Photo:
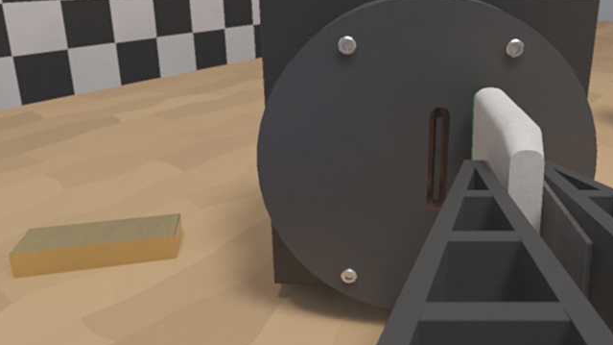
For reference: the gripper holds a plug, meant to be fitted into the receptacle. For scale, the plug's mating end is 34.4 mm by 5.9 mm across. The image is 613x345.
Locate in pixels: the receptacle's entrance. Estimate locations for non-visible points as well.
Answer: (437, 160)
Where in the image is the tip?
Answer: (480, 146)
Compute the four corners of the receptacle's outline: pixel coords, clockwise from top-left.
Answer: (429, 107), (450, 108), (445, 210), (426, 209)
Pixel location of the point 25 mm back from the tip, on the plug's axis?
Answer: (497, 176)
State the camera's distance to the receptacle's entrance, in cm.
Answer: 16.2 cm
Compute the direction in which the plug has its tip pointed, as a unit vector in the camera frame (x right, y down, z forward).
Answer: [0.00, -0.22, 0.98]
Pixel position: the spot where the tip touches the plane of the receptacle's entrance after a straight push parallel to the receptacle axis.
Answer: (478, 141)
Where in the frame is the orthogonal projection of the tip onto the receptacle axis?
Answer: (439, 166)
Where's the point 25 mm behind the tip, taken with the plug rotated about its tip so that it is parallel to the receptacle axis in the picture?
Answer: (496, 181)
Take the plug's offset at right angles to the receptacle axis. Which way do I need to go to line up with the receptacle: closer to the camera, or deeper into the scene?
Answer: Deeper into the scene.
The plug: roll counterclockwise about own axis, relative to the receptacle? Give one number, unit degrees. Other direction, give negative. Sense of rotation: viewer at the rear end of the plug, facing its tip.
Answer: 1
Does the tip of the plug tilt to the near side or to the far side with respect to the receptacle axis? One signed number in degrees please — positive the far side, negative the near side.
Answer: 3
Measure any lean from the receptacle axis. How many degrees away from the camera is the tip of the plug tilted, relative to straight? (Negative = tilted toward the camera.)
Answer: 3°
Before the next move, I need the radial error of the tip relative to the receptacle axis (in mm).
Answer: 14.0 mm
